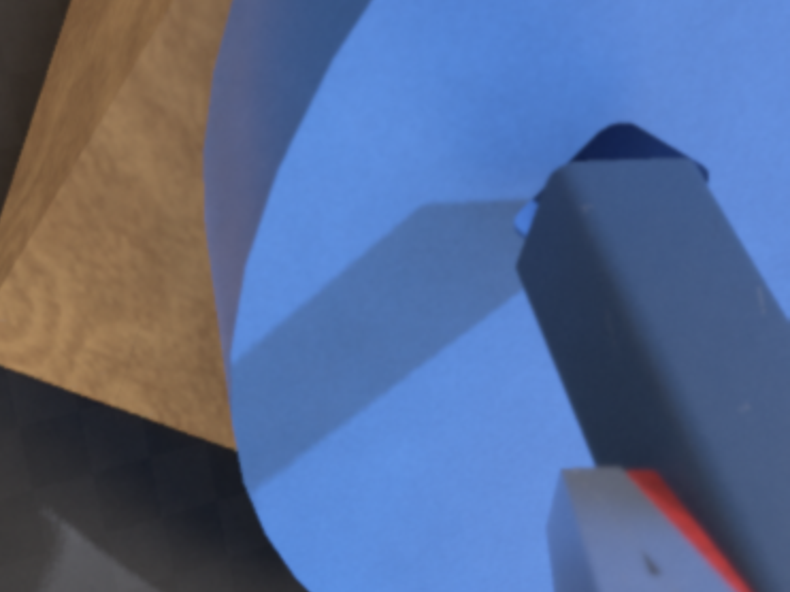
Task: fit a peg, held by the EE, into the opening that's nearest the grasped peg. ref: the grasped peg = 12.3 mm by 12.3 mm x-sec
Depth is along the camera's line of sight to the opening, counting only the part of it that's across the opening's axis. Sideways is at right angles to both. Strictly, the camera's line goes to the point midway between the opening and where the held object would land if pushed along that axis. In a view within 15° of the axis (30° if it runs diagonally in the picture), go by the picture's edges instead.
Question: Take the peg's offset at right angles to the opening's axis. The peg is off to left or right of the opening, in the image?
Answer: Left

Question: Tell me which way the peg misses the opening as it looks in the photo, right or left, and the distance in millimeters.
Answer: Left, 1.2 millimeters

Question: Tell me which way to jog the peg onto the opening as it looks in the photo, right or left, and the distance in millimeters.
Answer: Right, 1.2 millimeters

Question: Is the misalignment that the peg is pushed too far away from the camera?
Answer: No

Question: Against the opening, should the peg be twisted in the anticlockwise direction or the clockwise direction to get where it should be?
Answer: clockwise

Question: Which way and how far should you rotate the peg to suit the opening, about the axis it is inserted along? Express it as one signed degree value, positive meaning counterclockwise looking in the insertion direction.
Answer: -29°

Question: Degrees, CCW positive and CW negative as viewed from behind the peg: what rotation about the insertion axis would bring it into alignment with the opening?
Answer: -29°

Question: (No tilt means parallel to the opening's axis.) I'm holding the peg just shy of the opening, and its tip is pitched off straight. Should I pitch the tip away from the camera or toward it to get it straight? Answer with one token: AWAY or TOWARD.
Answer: AWAY
